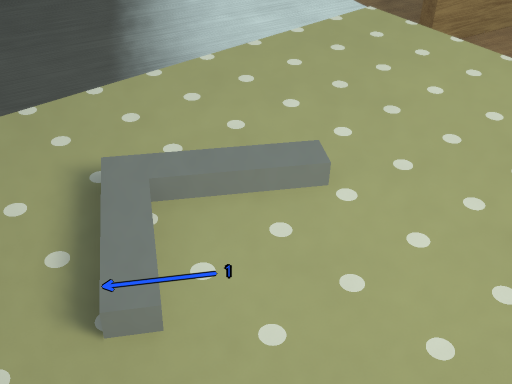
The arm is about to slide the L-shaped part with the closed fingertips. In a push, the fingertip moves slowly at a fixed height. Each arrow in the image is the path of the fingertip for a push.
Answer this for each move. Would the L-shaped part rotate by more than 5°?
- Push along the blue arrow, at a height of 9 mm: Yes
